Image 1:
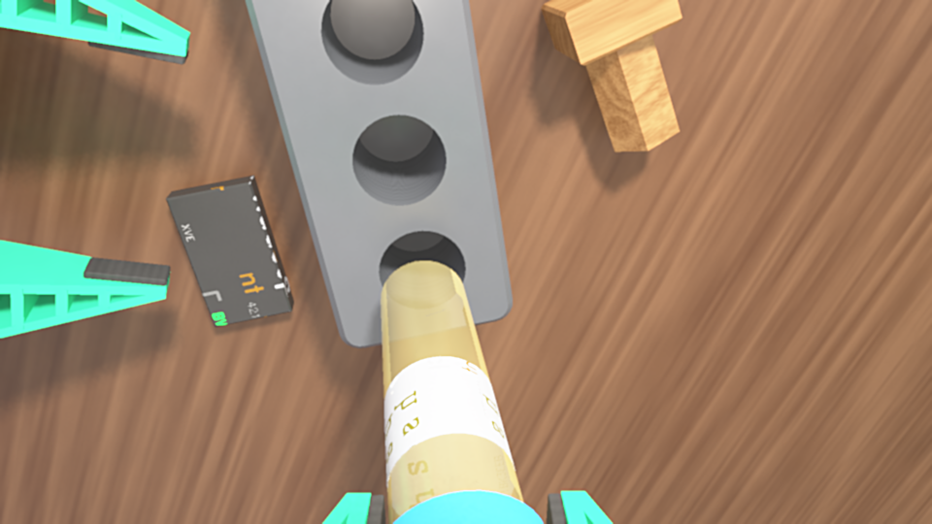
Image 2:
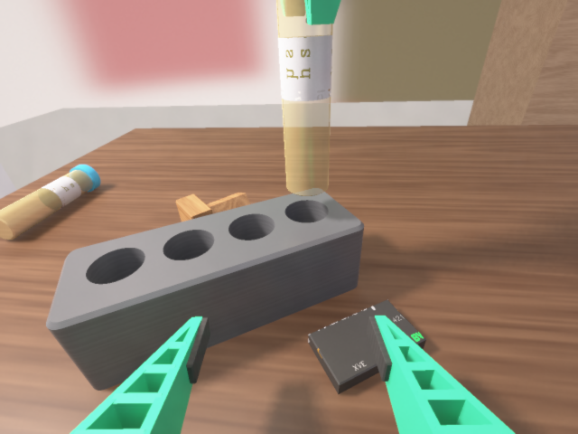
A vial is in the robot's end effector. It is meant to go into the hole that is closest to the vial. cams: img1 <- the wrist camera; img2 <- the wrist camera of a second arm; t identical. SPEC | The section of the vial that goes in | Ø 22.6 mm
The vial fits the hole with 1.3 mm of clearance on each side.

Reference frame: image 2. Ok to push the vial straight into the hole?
Yes. It's lined up and straight, so guide it straight in.
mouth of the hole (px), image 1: (422, 270)
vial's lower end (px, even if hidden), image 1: (423, 297)
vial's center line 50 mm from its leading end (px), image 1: (440, 412)
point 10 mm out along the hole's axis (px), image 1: (425, 286)
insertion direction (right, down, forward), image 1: [-0.12, -0.42, 0.90]
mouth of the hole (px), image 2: (306, 210)
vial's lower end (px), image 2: (307, 187)
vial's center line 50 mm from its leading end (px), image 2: (306, 89)
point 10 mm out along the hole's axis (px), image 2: (306, 195)
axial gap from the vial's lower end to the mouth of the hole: 0.0154 m
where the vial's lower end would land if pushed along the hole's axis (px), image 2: (307, 211)
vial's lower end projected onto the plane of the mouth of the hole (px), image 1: (419, 272)
